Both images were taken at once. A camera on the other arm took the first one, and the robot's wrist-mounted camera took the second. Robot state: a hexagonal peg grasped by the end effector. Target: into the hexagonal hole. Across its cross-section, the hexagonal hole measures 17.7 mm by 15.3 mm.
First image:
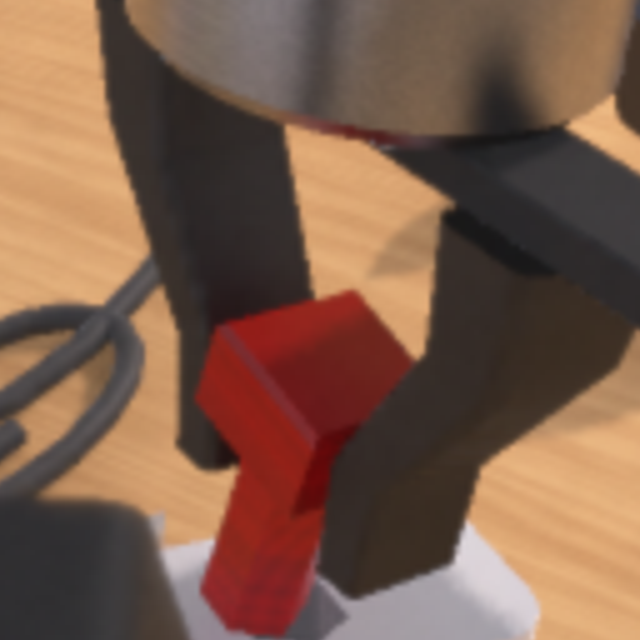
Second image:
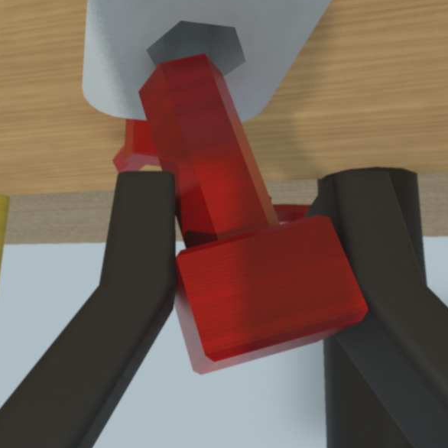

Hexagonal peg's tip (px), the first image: [252, 597]
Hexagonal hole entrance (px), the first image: [287, 609]
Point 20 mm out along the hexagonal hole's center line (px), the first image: [302, 495]
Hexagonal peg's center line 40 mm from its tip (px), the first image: [321, 403]
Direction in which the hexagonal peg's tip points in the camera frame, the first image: [-0.31, 0.61, 0.73]
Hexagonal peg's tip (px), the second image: [180, 82]
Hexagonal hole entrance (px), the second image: [196, 55]
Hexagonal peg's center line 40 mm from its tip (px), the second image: [254, 297]
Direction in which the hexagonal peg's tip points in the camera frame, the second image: [-0.26, -0.89, 0.37]
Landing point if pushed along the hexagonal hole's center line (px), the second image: [180, 72]
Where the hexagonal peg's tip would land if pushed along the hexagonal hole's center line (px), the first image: [251, 609]
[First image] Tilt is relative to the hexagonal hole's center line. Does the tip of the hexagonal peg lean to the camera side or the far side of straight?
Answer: It leans to the far side, by 13°.
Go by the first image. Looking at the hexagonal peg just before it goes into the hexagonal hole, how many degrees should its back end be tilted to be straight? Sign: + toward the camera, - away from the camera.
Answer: -13°
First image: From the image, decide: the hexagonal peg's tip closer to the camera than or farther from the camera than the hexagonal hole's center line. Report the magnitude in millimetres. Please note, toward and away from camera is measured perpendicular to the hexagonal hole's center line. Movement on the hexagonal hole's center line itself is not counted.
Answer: Closer, 0.9 mm
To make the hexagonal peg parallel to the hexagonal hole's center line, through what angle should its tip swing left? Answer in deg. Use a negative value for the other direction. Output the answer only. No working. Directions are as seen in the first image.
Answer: -9
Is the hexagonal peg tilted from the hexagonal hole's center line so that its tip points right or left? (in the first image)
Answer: Left
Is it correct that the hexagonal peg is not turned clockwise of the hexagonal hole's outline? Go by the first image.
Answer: Yes
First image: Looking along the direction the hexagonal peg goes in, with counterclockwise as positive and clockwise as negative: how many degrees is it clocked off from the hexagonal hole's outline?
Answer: 10°
